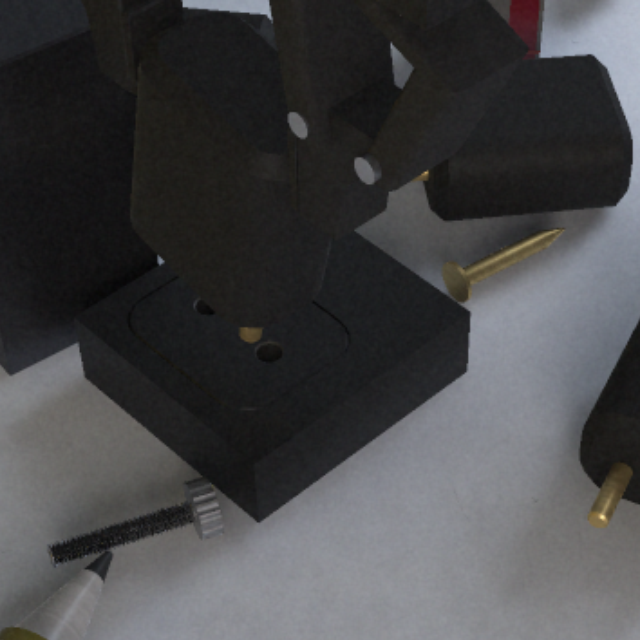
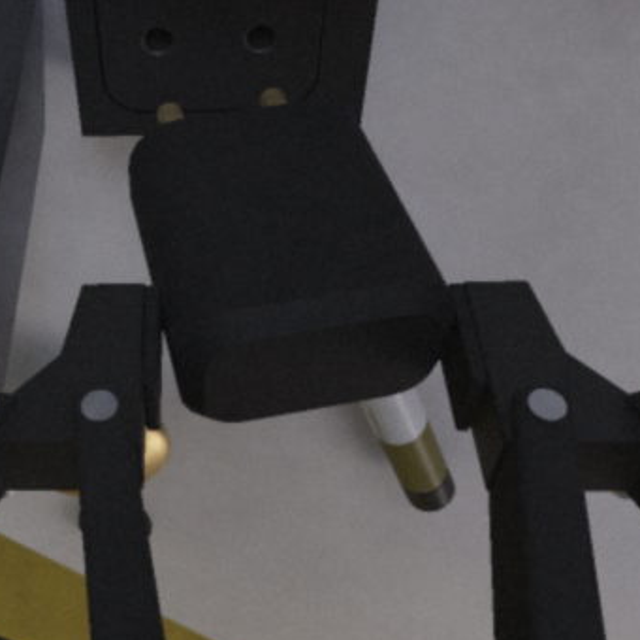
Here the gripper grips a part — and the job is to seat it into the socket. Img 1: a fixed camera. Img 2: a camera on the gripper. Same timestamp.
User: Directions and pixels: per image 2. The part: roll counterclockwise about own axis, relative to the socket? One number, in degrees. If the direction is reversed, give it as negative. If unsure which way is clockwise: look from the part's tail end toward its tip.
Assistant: -1

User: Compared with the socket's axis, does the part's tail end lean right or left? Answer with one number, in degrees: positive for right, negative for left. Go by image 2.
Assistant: 12

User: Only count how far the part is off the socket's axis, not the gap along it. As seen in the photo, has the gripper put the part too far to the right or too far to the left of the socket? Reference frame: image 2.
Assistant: It has put it too far to the right.

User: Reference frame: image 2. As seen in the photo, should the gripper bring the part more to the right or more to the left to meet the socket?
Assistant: It should bring it more to the left.

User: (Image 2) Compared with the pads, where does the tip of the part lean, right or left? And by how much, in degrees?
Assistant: 12 degrees left

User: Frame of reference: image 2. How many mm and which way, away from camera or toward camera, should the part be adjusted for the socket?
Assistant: 5.7 mm toward the camera.

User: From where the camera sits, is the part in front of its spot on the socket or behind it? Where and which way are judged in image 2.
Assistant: behind

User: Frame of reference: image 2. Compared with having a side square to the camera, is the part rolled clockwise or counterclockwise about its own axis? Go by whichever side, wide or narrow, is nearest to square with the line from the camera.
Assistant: Clockwise
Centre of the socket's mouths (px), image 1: x=238, y=328
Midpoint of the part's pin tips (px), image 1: x=219, y=304
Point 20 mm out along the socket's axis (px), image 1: x=232, y=256
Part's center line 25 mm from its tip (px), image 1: x=229, y=222
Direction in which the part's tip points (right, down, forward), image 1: [-0.19, 0.54, 0.82]
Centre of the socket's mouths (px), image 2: x=209, y=40
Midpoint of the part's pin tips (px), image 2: x=219, y=103
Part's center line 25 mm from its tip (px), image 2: x=254, y=194
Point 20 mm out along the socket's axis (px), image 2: x=211, y=107
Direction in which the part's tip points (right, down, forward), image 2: [-0.18, -0.70, 0.69]
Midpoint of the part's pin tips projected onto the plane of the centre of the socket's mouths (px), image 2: x=218, y=65
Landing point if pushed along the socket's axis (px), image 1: x=222, y=345
